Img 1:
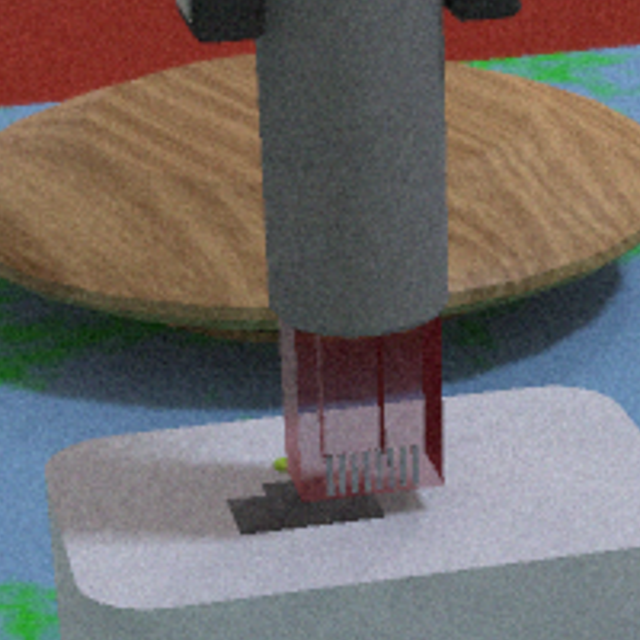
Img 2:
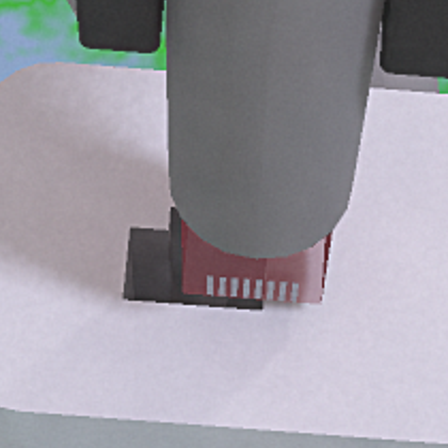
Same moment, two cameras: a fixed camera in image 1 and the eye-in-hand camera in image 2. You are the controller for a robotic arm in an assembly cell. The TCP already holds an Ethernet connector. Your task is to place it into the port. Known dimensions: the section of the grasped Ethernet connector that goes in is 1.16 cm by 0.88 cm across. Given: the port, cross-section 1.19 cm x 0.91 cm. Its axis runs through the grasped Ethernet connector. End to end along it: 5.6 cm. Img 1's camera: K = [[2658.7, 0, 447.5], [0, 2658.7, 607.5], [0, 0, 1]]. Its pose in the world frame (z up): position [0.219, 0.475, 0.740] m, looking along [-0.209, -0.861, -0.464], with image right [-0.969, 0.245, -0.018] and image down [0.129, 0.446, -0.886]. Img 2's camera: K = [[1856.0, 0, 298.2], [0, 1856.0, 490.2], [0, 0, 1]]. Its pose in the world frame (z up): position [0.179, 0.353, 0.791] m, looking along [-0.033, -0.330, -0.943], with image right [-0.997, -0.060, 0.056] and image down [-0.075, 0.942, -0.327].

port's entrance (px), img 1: (305, 508)
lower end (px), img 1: (364, 479)
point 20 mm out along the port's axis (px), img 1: (294, 275)
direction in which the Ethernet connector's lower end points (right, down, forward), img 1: [0.02, 0.89, 0.46]
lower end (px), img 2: (254, 264)
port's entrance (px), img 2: (195, 268)
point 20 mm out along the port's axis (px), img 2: (196, 151)
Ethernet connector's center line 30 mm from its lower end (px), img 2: (268, 71)
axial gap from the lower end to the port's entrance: 2.0 mm
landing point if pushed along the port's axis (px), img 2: (253, 275)
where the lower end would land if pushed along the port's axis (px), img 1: (365, 502)

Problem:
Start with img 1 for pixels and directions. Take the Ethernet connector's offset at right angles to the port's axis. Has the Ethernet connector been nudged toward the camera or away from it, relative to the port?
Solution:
Away from it

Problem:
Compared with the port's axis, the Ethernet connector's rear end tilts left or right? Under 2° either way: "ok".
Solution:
ok

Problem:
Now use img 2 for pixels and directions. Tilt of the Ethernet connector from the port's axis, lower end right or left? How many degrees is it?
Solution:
0°
